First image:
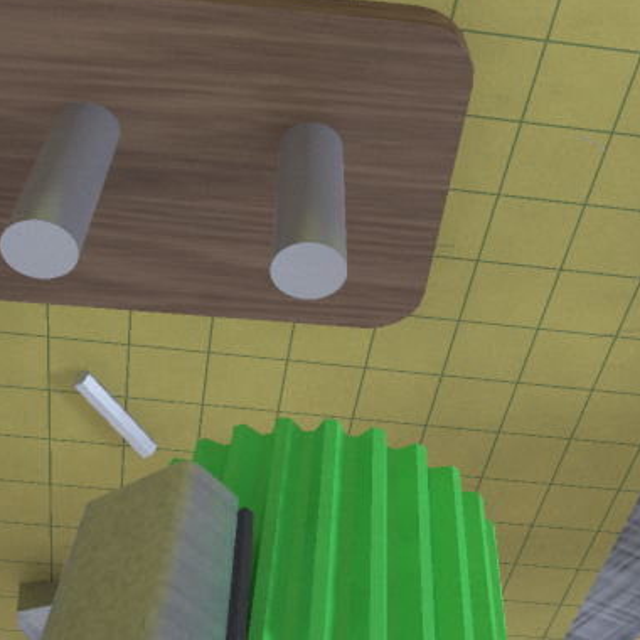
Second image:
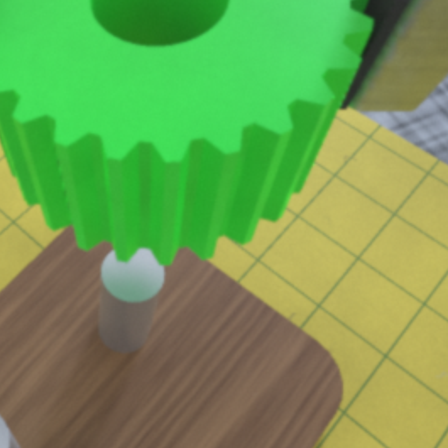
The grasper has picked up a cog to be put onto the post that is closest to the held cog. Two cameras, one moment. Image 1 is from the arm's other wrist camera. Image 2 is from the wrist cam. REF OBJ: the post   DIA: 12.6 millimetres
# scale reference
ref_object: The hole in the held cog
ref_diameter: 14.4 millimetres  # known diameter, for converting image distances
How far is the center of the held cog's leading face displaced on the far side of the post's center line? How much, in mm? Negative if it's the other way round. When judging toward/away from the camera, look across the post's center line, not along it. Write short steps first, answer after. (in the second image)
The second image: leading end at (155, 126), post at (132, 272)
The first image: leading end at (317, 540), post at (308, 271)
Let g be the gap along the axis, d the offset away from the second image's camera, and s the offset to the right in the second image
s ≈ -0.2 mm
In the second image it looks 20.2 mm out along the axis: 0.42 g + 0.91 d = 20.2
In the first image it looks 30.6 mm out along the axis: 0.7 g - 0.31 d + 0.64 s = 30.6
Solving: g = 44.6 mm, d = 1.6 mm
=> 1.6
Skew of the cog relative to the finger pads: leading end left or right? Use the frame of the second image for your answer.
Right
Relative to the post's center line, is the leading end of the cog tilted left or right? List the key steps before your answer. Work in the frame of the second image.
Leading end at (155, 126)
20 mm back along its center line: (158, 14)
If it were straight, that would be at (173, 10)
The difference has a component of 14.4 px left
At about 9.34 px/mm, that's 14.4 / 9.34 = 1.5 mm
Its tail end leans asin(1.5 / 20) = 4° that way, so its leading end points right
=> Right
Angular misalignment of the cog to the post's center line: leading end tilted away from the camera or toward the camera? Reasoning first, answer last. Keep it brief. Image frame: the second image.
If it were straight, the cog would be seen about 39° from end-on
It's seen about 37° from end-on
Its tail end leans 39 - 37 = 2° toward the camera, so its leading end points away from the camera
=> Away
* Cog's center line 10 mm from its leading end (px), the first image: (311, 629)
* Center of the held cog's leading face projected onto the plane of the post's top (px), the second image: (133, 264)
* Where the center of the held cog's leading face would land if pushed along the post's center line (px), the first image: (318, 267)
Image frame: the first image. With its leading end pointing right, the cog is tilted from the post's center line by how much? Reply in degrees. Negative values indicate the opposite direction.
4
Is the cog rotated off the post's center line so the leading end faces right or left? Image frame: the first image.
Right
